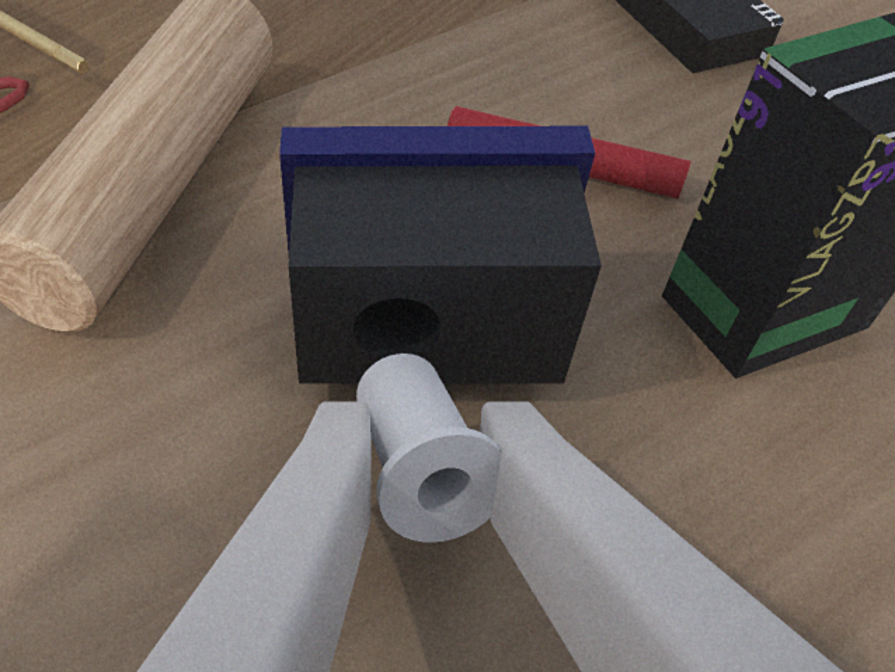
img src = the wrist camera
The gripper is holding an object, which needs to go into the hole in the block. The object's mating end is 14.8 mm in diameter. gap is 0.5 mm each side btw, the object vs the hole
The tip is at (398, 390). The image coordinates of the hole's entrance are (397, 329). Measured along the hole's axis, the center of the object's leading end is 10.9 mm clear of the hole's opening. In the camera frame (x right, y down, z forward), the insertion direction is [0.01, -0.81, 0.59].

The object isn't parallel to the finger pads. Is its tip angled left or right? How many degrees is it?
Left, 12°

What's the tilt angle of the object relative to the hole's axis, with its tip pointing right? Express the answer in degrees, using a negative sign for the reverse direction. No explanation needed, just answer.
-13

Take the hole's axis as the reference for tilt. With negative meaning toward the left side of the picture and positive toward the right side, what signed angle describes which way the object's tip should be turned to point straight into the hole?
+13°

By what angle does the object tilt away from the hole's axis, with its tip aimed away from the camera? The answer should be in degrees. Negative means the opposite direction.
19

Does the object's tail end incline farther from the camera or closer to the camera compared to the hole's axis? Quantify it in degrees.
Closer, 19°

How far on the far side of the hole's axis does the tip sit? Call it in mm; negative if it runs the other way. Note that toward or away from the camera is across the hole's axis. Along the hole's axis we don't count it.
3.8

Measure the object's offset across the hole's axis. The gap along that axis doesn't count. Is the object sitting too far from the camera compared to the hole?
Yes
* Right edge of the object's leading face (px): (438, 384)
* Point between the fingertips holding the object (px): (424, 445)
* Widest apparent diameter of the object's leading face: 85 px
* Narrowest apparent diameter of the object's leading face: 69 px
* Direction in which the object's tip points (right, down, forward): [-0.20, -0.55, 0.81]
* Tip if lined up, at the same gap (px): (398, 376)
